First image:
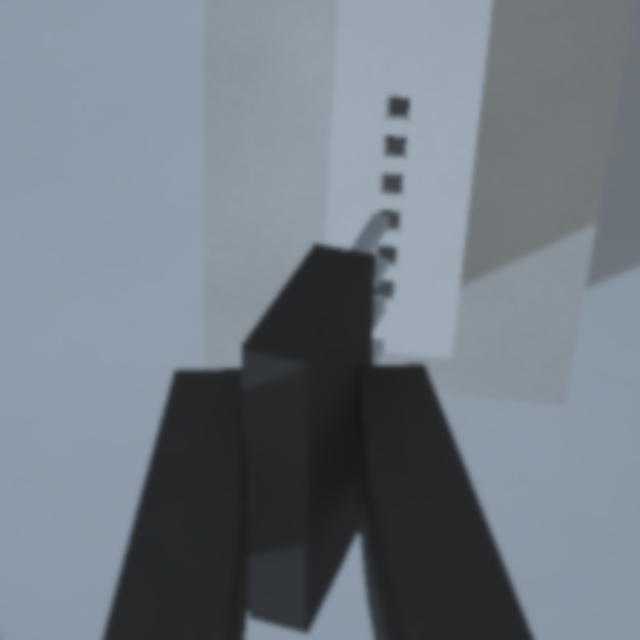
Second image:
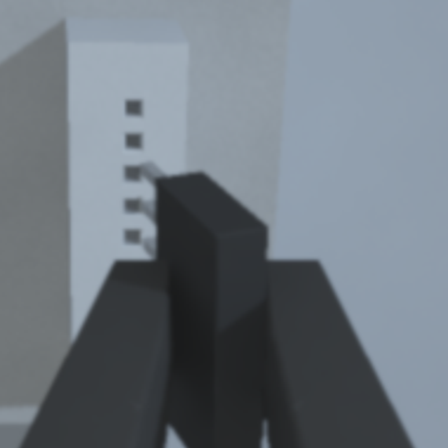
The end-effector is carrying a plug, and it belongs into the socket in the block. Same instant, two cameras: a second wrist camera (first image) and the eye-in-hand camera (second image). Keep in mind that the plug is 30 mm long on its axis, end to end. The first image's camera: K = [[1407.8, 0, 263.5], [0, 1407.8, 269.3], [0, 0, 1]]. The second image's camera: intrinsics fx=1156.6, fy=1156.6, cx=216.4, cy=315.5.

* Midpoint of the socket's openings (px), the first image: [391, 202]
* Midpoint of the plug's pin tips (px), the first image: [377, 324]
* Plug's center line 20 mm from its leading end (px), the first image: [314, 433]
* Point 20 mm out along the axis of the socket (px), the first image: [383, 288]
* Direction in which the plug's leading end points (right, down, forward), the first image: [0.37, -0.48, 0.80]
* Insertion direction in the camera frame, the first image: [0.12, -0.52, 0.85]
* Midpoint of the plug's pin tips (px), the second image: [148, 260]
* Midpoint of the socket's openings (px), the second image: [132, 191]
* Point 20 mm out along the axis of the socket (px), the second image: [143, 241]
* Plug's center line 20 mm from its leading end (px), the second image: [205, 325]
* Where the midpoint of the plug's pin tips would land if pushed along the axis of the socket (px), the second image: [133, 190]
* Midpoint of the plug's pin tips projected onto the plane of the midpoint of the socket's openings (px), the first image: [390, 203]

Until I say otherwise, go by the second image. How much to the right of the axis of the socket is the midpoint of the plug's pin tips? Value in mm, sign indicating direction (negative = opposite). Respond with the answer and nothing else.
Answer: 0.2

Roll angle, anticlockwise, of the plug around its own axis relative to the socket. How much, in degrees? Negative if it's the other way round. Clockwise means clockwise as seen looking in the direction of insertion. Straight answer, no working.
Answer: 2.4

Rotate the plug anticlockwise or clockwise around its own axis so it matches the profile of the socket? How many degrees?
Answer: Clockwise, 2.4 degrees

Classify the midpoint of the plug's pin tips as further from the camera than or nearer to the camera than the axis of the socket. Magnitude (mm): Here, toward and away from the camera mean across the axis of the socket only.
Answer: Nearer, 0.1 mm

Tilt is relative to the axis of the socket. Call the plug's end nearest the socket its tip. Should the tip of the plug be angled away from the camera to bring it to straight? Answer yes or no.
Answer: yes

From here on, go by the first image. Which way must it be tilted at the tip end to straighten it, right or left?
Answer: left

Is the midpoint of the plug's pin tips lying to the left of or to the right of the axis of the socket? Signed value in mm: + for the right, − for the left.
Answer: -0.2
